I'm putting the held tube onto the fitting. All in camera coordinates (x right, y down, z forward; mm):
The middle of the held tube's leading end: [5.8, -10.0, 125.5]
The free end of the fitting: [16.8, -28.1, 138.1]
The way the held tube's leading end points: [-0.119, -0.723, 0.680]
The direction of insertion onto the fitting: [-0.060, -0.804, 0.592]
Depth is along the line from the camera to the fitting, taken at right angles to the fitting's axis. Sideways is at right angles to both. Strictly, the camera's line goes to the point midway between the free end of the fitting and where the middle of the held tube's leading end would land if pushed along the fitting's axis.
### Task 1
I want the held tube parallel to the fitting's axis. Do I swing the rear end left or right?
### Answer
Left
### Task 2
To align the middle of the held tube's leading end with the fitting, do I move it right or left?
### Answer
Right
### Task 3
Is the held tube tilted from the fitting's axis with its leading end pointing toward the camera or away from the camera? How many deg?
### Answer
6 degrees away
